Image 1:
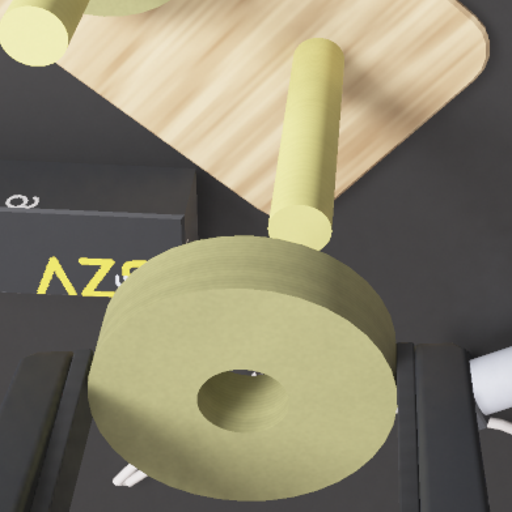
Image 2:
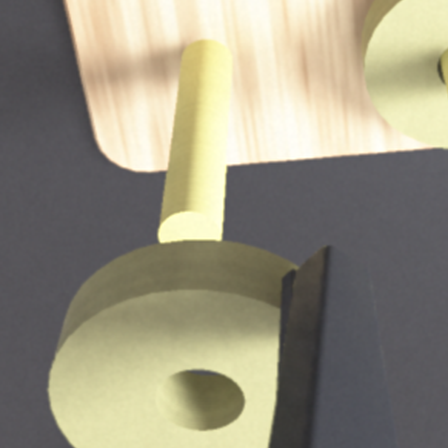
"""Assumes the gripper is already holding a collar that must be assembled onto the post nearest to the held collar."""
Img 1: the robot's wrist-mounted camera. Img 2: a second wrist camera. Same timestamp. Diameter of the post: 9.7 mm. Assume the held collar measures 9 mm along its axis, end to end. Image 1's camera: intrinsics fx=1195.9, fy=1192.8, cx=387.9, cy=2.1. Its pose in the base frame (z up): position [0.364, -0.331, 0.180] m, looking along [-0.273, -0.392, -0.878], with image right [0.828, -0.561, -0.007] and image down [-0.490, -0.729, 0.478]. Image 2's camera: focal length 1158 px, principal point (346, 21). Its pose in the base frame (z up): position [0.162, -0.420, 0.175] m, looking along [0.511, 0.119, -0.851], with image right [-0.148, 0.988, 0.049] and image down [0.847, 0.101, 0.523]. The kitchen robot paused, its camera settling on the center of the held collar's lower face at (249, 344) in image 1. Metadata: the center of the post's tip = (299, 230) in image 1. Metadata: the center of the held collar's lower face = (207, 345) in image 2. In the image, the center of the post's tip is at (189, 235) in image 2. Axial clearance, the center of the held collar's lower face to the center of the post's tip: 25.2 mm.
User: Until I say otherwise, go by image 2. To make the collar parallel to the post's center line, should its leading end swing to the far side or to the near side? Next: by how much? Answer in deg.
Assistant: Near side, 1 deg

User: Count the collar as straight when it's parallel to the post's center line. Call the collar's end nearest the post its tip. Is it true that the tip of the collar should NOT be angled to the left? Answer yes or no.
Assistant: no

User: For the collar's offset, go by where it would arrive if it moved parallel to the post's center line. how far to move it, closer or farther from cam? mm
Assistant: farther, 3.1 mm

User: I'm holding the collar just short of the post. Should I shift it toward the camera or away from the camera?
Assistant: I should shift it away from the camera.

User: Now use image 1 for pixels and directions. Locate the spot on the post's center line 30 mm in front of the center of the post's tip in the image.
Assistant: (283, 379)

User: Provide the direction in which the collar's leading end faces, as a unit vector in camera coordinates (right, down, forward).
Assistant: [-0.01, -0.51, 0.86]

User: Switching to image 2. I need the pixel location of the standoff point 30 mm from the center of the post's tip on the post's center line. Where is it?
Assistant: (175, 387)

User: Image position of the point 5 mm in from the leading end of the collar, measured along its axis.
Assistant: (203, 373)

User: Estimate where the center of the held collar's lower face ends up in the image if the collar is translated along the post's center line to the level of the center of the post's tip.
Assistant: (215, 221)

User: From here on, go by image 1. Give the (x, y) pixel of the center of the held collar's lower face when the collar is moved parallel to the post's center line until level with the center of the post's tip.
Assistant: (268, 223)
